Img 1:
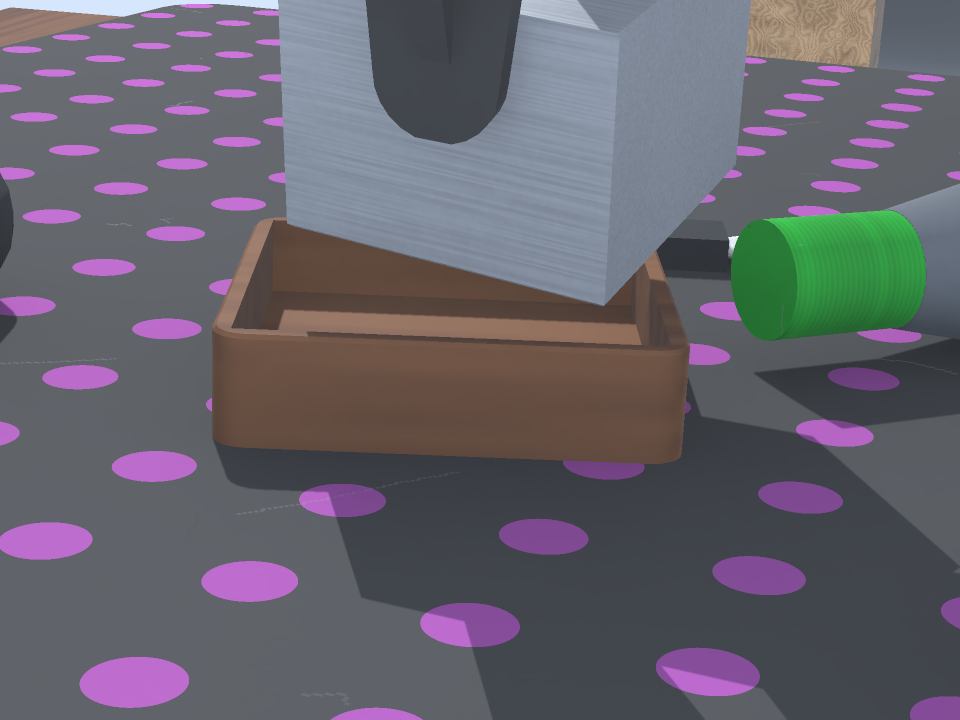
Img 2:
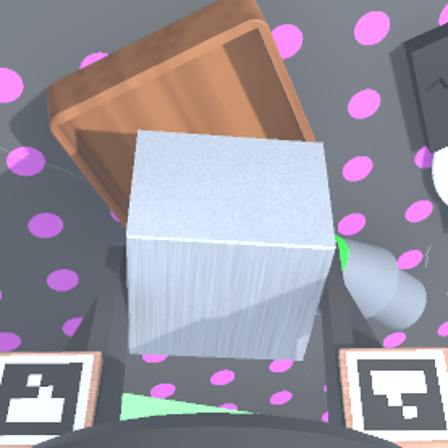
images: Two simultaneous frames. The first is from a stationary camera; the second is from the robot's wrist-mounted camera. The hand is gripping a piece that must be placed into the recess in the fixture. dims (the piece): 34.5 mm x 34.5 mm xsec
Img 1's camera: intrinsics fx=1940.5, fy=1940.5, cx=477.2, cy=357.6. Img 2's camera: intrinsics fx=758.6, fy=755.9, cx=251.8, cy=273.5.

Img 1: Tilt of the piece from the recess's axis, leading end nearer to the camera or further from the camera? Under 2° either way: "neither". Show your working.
If it were straight, the piece would be seen about 77° from end-on
It's seen about 64° from end-on
Its rear end leans 77 - 64 = 13° nearer to the camera, so its leading end points further from the camera
Answer: Further
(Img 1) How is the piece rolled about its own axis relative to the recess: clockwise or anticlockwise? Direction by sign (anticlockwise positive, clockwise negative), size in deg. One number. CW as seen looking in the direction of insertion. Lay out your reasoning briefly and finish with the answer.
Across its leading end, its midline runs from [373, 161] to [674, 233]
Matched to the recess, that would run from [351, 193] to [686, 198]
So it's rolled about 27° clockwise
Answer: -27
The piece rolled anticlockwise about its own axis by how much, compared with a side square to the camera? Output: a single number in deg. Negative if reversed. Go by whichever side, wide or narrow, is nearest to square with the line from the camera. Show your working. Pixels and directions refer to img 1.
Across its leading end, its midline runs from [373, 161] to [674, 233]
Square to the camera, that would run from [351, 191] to [686, 200]
So it's rolled about 25° clockwise
Answer: -25
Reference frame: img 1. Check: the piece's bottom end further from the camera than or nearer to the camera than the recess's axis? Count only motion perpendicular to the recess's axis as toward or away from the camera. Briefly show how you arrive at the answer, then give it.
Img 1: leading end at [518, 196], recess at [453, 277]
Img 2: leading end at [224, 200], recess at [200, 154]
Let g be the gap along the axis, d the offset away from img 1's camera, and s the offset to the right in img 1
s ≈ 6.4 mm
In img 1 it looks 8.7 mm out along the axis: 0.96 g + 0.27 d = 8.7
In img 2 it looks 1.6 mm across the axis (right is positive): 0.99 d + 0.15 s = 1.6
Solving: g = 8.9 mm, d = 0.6 mm
Answer: Further
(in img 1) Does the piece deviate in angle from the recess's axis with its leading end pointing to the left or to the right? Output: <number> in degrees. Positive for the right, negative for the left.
1
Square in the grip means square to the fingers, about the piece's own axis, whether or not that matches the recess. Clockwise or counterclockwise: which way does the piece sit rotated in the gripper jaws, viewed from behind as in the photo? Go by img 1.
Clockwise
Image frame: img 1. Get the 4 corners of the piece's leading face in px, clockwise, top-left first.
[287, 226], [448, 103], [735, 167], [604, 308]
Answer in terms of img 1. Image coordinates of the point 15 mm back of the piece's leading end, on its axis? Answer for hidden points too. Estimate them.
[522, 60]
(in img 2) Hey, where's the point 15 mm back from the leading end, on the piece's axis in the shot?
[224, 256]
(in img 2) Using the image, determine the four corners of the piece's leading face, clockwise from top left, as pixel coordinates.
[138, 128], [322, 141], [294, 260], [138, 251]
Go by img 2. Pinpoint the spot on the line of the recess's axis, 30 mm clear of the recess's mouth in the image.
[233, 255]
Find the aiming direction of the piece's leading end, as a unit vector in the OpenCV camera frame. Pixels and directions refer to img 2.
[-0.02, -0.77, 0.64]
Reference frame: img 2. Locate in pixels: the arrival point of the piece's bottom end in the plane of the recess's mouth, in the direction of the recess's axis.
[214, 173]
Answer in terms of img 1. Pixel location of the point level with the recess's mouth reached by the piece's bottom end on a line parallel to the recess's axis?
[514, 278]
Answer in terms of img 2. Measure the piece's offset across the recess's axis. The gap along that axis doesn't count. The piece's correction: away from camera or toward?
Toward the camera.
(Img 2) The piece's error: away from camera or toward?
Away from the camera.
